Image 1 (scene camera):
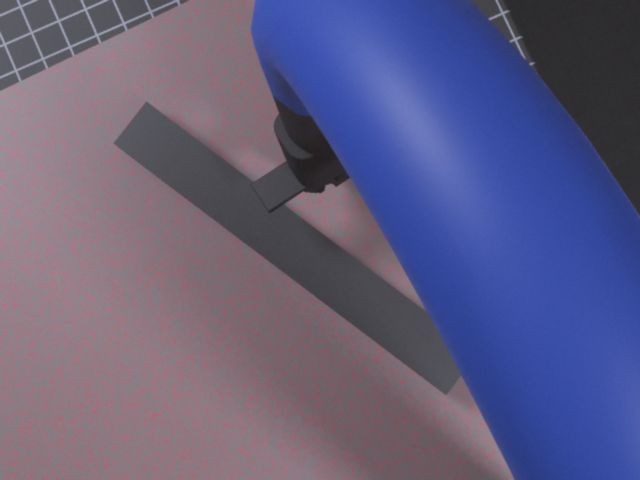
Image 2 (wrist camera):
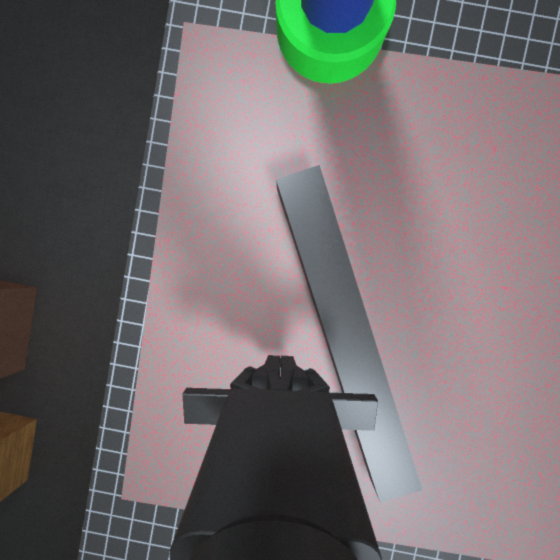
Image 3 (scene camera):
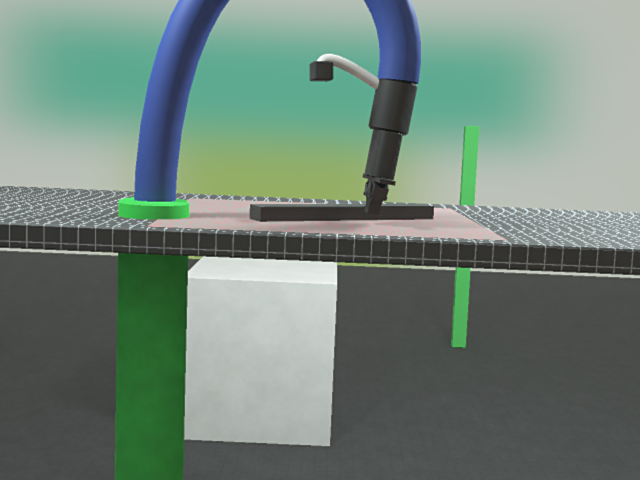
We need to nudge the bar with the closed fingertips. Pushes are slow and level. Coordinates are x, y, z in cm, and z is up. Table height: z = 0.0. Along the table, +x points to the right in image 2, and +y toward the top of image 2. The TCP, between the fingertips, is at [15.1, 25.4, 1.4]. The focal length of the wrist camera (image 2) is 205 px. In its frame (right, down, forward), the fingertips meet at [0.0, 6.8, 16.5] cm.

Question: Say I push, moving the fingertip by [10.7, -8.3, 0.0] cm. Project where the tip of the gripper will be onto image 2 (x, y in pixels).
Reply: [412, 466]

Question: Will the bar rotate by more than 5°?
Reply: Yes

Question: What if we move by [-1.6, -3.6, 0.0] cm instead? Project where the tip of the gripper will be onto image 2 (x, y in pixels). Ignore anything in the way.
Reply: [260, 408]
